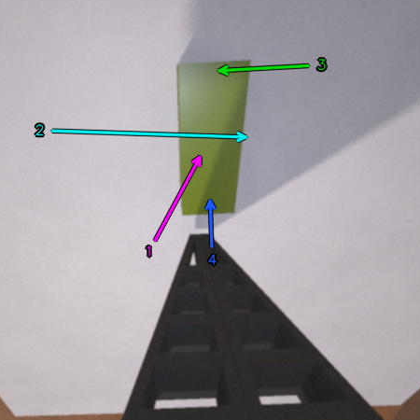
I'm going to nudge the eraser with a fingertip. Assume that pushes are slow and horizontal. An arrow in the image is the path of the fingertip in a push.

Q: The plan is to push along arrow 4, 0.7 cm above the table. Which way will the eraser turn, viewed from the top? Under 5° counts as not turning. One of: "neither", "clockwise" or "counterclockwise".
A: neither
